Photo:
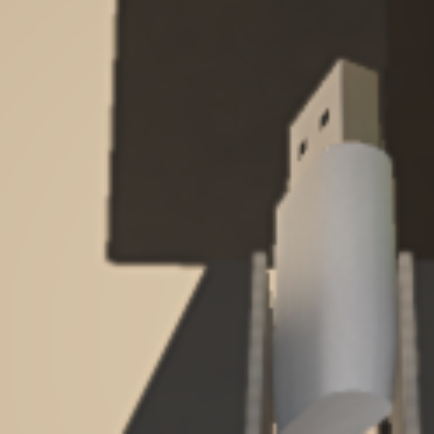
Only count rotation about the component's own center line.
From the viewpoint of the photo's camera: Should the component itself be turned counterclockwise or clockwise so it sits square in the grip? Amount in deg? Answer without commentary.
Counterclockwise, 28 deg
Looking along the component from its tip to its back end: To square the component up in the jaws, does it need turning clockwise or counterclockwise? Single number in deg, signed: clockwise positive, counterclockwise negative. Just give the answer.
+28
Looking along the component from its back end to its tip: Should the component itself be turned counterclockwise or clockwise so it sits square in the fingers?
Counterclockwise
